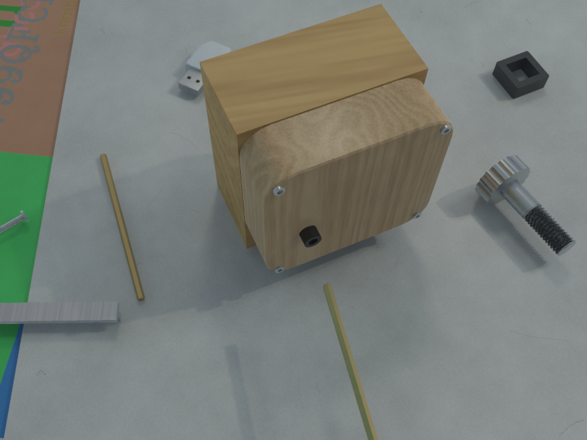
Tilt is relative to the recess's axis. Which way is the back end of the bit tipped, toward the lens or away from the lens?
Toward the lens

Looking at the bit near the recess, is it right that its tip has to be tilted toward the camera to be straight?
Yes

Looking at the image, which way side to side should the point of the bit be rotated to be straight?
Left

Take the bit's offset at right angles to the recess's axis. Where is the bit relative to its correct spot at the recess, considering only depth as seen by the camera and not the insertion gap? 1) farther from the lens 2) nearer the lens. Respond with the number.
1

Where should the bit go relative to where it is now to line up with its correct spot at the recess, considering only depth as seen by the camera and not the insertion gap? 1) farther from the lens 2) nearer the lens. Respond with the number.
2

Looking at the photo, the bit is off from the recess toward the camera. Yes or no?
No

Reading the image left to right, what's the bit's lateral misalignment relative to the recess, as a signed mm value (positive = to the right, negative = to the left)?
-3.2 mm

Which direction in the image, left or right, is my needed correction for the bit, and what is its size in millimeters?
Right, 3.2 mm

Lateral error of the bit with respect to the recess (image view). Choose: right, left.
Left
